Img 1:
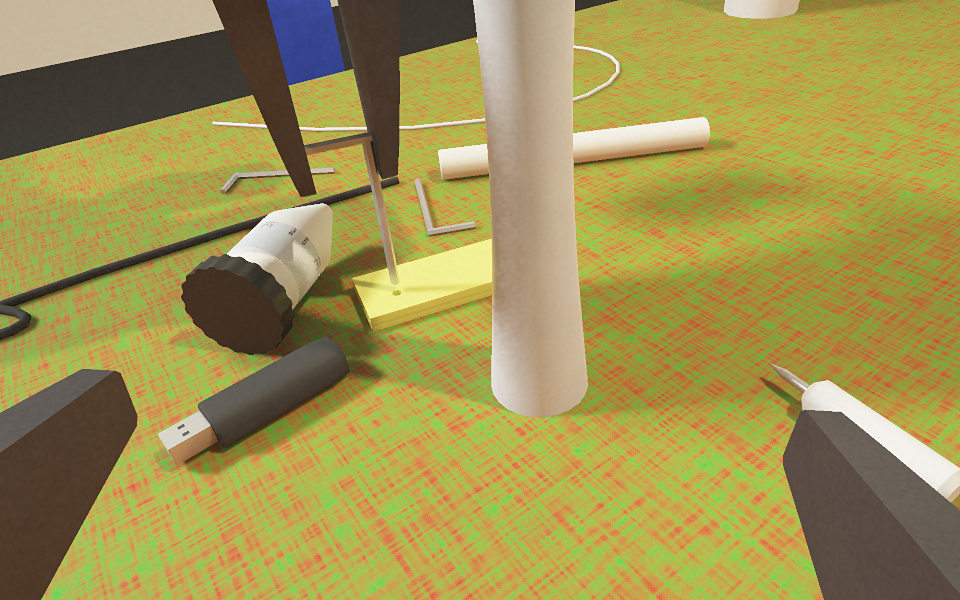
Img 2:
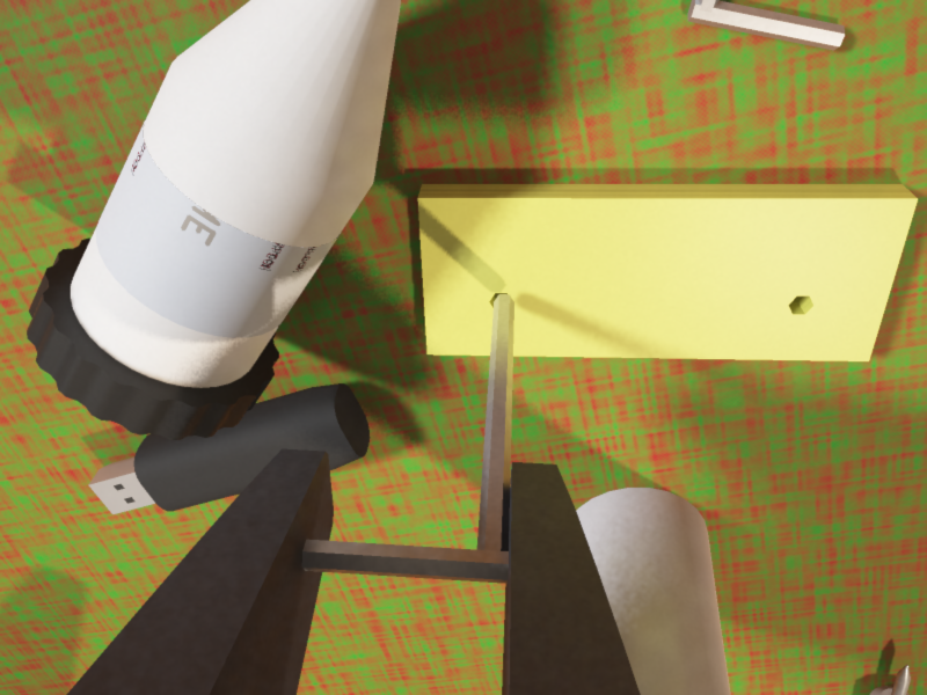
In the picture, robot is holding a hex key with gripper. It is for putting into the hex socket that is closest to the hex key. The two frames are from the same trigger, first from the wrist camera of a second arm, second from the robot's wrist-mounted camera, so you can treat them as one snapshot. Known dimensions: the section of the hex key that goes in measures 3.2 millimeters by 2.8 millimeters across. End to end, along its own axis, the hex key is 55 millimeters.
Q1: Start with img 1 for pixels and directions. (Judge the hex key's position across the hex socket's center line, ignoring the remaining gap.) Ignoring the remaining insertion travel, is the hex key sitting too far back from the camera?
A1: Yes.
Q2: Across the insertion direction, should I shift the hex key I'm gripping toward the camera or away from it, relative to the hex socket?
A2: I should shift it toward the camera.
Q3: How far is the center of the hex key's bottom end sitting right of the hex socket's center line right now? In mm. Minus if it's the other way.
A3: 0
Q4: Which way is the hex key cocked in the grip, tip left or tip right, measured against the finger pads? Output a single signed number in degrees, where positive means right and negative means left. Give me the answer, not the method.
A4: 0
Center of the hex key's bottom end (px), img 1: [395, 282]
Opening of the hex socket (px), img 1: [396, 292]
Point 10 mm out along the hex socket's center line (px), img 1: [392, 269]
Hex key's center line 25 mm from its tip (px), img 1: [382, 220]
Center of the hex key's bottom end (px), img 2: [504, 301]
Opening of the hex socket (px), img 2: [501, 302]
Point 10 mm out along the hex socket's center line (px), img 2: [499, 335]
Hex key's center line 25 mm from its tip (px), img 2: [499, 397]
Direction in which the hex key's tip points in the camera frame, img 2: [0.07, -0.54, 0.84]
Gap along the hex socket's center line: 3 mm
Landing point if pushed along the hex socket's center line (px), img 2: [504, 292]
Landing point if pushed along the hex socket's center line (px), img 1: [396, 289]
